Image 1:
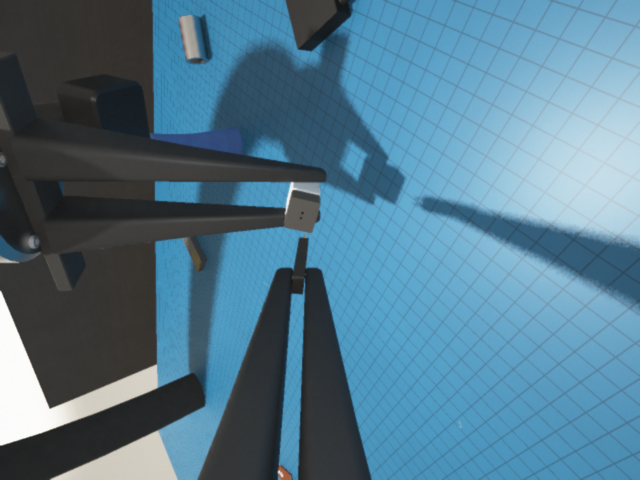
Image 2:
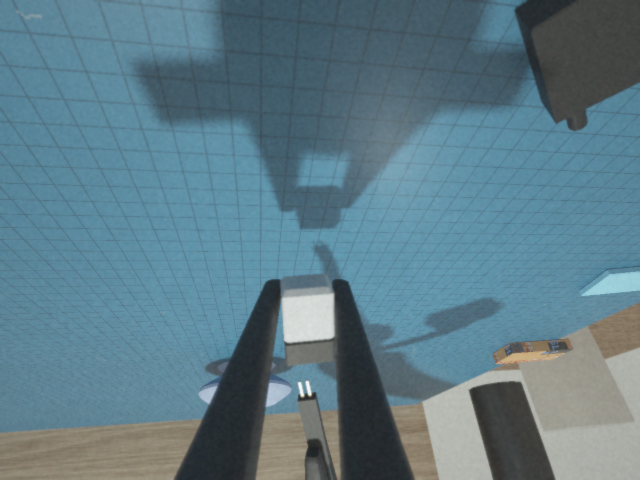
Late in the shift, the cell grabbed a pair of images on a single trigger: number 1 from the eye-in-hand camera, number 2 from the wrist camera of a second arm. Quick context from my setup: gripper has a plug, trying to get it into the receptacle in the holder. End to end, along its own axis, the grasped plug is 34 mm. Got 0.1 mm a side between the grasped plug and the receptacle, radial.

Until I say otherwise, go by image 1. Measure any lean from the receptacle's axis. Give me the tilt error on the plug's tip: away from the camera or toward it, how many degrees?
Away from the camera, 9.3°
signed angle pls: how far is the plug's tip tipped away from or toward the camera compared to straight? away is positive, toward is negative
+9.3°
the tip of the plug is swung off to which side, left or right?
right
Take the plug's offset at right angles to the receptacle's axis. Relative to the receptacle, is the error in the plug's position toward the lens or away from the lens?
Away from the lens
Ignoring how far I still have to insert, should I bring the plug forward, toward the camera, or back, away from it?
I should bring it forward.
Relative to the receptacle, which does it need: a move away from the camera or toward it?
toward
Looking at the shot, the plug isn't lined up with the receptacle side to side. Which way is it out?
Right
